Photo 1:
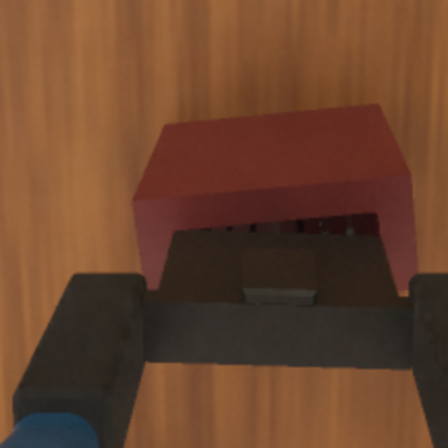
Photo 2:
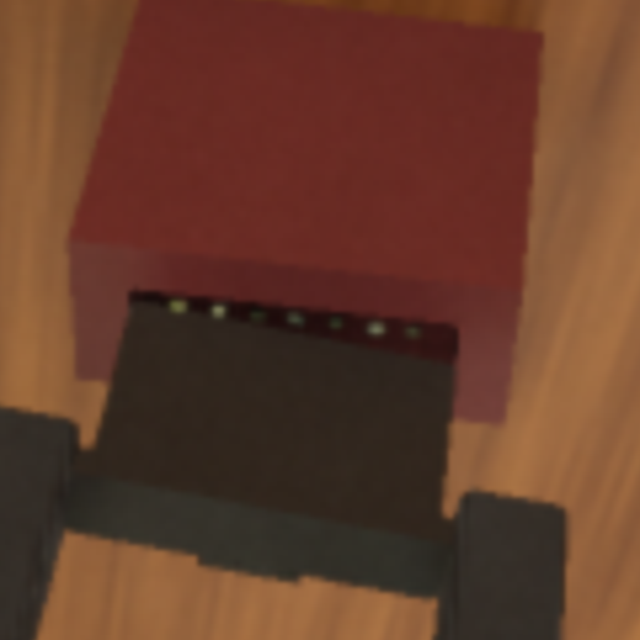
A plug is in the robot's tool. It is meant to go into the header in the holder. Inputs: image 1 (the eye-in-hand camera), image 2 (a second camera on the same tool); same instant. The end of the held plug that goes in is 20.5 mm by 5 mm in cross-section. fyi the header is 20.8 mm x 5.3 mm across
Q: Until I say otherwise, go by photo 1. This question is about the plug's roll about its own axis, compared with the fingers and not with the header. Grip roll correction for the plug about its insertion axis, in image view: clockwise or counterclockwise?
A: counterclockwise

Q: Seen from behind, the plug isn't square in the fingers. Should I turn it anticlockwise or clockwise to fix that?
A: anticlockwise

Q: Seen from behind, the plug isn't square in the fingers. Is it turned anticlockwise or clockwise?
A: clockwise

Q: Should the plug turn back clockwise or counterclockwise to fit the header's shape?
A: counterclockwise

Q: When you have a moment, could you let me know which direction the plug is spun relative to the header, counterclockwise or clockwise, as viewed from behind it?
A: Clockwise
